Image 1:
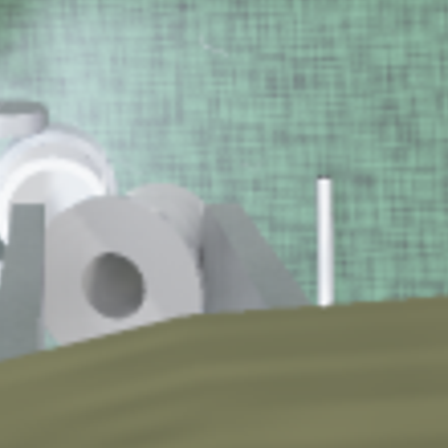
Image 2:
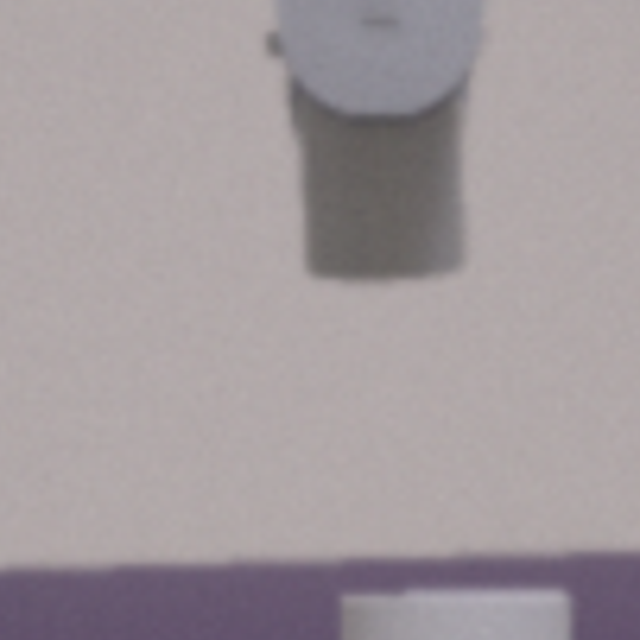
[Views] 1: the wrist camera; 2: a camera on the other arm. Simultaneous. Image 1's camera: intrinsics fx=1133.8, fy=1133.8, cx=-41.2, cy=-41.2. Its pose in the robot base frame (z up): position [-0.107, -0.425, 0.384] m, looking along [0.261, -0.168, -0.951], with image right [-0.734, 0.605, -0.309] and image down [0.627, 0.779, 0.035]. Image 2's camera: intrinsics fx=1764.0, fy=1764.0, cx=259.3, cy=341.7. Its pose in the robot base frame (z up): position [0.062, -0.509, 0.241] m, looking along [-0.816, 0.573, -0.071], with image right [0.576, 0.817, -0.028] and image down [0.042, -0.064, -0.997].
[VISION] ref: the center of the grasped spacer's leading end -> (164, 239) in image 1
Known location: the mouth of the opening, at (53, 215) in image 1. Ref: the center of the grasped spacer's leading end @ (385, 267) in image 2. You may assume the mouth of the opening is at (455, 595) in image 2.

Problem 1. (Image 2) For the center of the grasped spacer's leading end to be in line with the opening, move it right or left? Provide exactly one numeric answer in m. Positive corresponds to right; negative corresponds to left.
0.0055
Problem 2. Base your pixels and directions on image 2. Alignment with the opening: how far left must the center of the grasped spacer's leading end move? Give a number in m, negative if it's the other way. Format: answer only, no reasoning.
-0.0055
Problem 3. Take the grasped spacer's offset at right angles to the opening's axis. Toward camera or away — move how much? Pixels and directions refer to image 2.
14.4 mm toward the camera.
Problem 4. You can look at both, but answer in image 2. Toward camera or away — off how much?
14.4 mm away from the camera.
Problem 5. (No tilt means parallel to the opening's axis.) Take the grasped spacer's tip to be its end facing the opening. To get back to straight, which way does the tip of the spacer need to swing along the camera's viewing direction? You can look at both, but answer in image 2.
Toward the camera
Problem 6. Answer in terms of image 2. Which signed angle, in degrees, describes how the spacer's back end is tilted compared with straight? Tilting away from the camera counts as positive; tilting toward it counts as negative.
-21°
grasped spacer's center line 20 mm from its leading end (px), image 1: (118, 281)
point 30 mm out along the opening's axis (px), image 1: (53, 275)
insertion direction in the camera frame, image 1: [0.08, -0.04, 1.00]
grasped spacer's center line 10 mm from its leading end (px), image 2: (381, 159)
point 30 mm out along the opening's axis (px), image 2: (447, 236)
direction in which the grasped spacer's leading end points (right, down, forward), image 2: [0.05, 0.98, 0.20]
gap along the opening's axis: 0.0303 m
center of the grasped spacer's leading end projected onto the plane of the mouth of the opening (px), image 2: (391, 598)
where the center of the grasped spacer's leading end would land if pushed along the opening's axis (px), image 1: (145, 184)
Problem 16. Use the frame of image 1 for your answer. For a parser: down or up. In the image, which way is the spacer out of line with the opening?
up
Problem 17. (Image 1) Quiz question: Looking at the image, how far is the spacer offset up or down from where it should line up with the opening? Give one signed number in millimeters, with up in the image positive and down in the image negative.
+5.3 mm
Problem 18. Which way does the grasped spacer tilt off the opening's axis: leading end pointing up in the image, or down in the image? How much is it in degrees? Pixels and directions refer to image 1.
down, 1°
